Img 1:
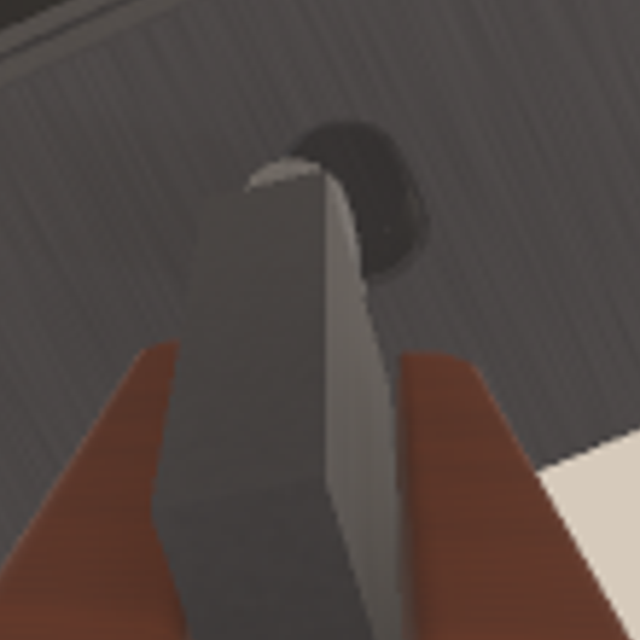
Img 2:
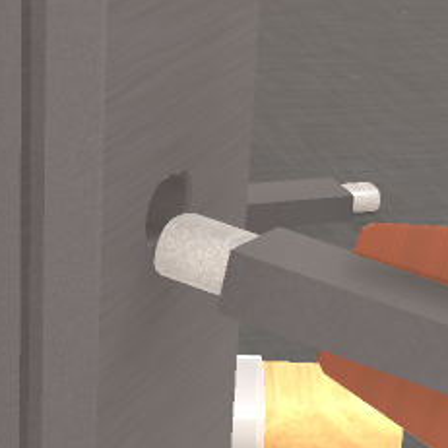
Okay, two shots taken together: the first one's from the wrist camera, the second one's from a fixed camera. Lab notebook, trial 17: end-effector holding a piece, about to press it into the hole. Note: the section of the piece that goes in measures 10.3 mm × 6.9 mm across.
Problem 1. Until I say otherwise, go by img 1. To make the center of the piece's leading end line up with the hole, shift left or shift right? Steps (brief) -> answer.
Tip at [300, 229], hole at [353, 204]
Gap along the axis ≈ 0.8 mm
Pushed straight in, it lands at [299, 225]
Its miss has a component of 57.4 px left
Scale that way ≈ 15.29 px/mm
Offset = 57.4 / 15.29 = 3.8 mm
=> Right
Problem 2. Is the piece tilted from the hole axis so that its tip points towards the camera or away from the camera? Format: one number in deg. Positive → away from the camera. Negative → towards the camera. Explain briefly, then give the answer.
If it were straight, the piece would be seen about 22° from end-on
It's seen about 24° from end-on
Its rear end leans 24 - 22 = 2° away from the camera, so its tip points towards the camera
=> -2
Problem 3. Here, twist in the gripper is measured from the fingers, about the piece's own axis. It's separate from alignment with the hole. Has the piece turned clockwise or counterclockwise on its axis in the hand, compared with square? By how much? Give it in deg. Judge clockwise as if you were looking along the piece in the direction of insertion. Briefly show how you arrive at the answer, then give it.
Across its tip, its midline runs from [252, 241] to [349, 218]
Square in the fingers, that would run from [250, 227] to [351, 231]
So it's rolled about 17° counterclockwise
=> 17° counterclockwise
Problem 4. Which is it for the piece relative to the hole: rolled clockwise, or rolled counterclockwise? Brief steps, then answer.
Across its tip, its midline runs from [252, 241] to [349, 218]
Matched to the hole, that would run from [255, 247] to [347, 211]
So it's rolled about 8° clockwise
=> Clockwise
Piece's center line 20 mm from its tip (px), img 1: [295, 379]
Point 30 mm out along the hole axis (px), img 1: [426, 419]
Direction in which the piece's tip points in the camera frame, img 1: [0.11, -0.30, 0.95]
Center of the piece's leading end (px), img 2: [173, 242]
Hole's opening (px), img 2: [169, 210]
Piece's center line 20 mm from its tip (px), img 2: [331, 297]
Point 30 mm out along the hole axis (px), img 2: [415, 264]
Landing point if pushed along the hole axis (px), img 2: [167, 240]
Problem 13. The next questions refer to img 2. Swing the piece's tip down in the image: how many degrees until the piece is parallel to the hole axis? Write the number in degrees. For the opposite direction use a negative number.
6
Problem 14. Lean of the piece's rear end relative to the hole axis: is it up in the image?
No
